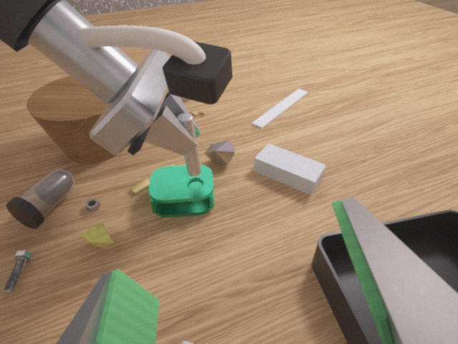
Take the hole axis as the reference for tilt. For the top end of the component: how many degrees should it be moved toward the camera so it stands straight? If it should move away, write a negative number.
+2°
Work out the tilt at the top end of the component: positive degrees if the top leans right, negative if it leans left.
-4°
